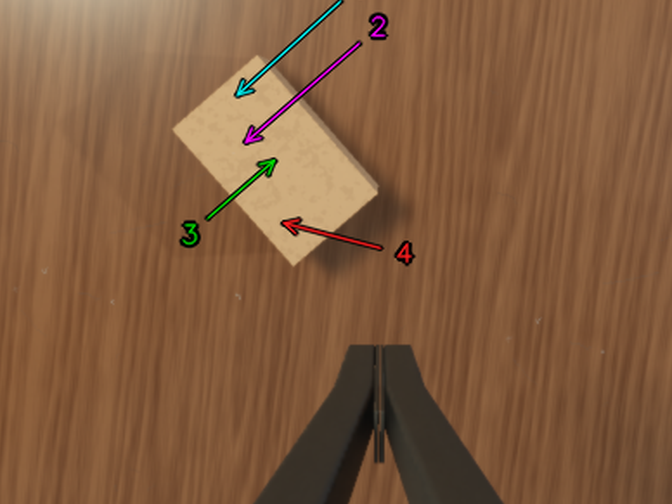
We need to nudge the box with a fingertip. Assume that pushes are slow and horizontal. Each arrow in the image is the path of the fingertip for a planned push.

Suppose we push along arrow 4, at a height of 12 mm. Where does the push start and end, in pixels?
From [380, 248] to [284, 223]

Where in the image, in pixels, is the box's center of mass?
[280, 158]

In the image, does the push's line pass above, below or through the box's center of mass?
Below it

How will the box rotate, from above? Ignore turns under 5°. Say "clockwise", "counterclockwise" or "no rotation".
clockwise
